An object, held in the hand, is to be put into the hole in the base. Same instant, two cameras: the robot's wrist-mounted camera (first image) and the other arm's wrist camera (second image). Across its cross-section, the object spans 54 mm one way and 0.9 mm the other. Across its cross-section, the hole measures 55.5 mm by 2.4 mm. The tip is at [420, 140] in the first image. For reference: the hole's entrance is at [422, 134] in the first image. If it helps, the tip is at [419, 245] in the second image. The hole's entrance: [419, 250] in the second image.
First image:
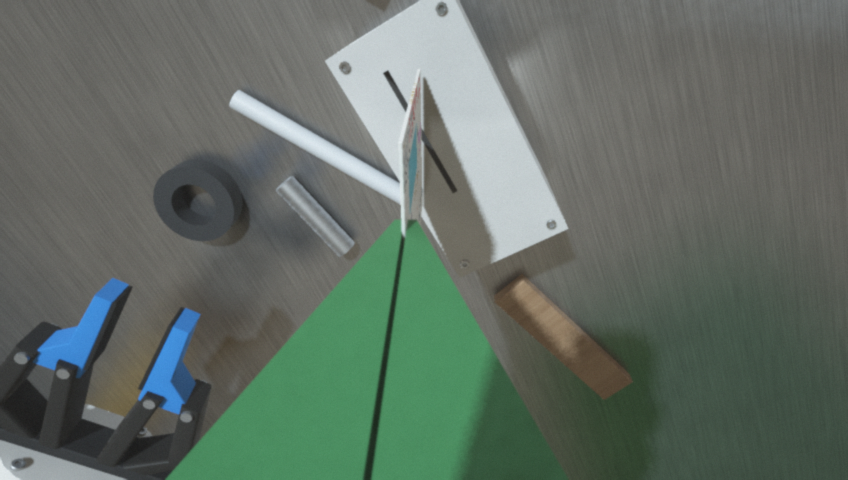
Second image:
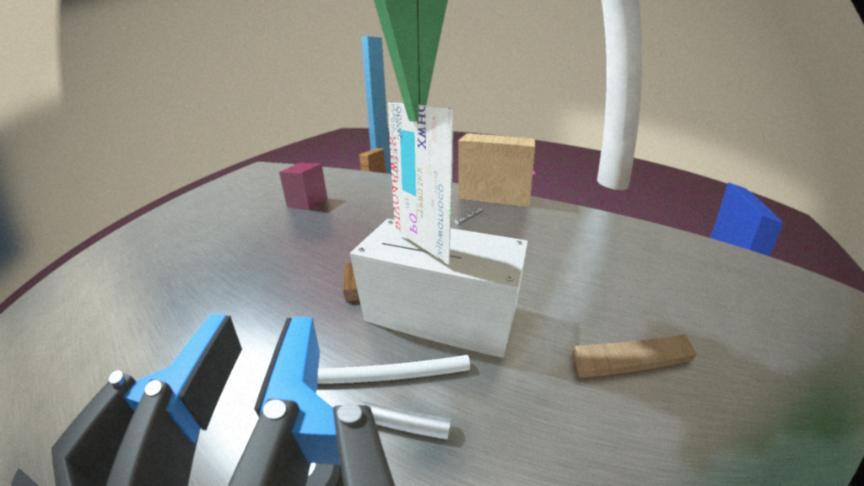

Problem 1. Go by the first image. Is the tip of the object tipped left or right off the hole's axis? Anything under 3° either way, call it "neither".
neither
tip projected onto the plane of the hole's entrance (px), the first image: [421, 137]
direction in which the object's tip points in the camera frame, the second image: [0.01, 0.86, 0.51]
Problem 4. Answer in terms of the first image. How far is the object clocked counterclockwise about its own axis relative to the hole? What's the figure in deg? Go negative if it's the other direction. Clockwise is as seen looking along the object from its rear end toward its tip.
-29
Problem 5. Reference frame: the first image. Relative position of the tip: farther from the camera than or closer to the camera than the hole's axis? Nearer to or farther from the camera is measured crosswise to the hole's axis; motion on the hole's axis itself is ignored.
farther
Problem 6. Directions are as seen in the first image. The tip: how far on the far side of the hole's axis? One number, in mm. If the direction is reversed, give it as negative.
1
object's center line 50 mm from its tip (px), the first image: [412, 191]
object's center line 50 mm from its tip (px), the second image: [418, 169]
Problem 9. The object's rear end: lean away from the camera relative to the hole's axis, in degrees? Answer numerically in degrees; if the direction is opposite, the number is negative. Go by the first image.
1
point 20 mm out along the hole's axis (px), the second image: [418, 222]
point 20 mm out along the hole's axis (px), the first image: [418, 150]
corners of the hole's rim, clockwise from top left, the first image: [382, 73], [388, 69], [457, 191], [452, 193]
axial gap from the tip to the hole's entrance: 4 mm
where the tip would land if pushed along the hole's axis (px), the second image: [420, 251]
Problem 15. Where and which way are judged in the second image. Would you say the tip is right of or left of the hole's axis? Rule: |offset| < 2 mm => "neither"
neither
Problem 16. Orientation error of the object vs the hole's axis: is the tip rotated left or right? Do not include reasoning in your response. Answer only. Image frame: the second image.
left
